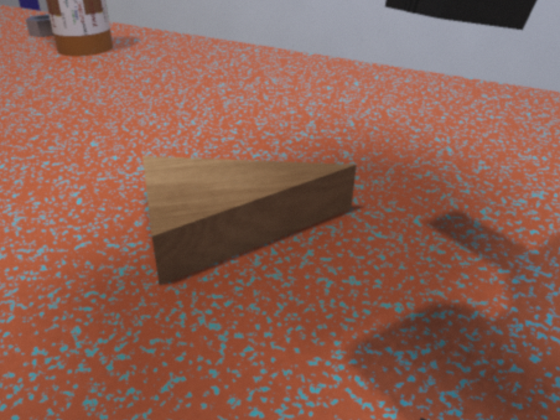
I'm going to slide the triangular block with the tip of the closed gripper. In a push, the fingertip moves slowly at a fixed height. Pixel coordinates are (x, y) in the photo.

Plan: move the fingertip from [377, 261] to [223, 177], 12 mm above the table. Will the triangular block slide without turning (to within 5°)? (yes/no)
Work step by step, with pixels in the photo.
In the photo, it goes mostly left.
The center of mass is at [221, 204]. Projected to the push's height, it's at [220, 197].
The push's line passes above the center of mass.
Pushing left, above the center of mass, turns it counterclockwise.
Answer: no
